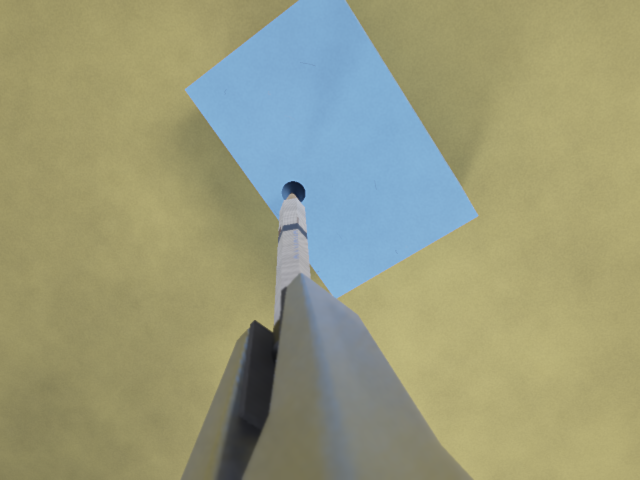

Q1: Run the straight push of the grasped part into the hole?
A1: No. Tilt the grasped part's rear end 10 deg left and 4 deg up in the image, pivoting on its leading end. Shift the grasped part 0.6 mm left and 1.5 mm down in the image. Then push it straight in.
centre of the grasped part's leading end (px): (292, 193)
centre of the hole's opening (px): (293, 193)
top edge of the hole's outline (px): (293, 181)
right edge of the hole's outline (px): (305, 193)
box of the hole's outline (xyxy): [281, 181, 305, 204]
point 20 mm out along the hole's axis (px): (282, 209)
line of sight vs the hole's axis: 17 deg
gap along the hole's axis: 6.5 mm
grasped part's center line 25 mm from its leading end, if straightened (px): (276, 215)
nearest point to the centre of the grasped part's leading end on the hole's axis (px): (290, 197)
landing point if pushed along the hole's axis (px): (295, 188)
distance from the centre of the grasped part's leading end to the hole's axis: 1.6 mm
